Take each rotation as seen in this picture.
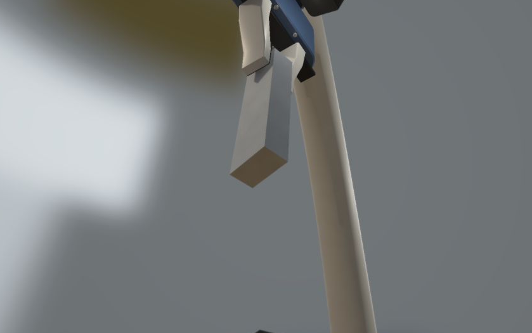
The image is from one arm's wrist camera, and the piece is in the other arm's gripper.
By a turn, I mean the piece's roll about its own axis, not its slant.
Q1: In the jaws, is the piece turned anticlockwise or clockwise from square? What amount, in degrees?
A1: 14 deg anticlockwise
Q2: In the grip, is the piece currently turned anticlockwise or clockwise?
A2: anticlockwise
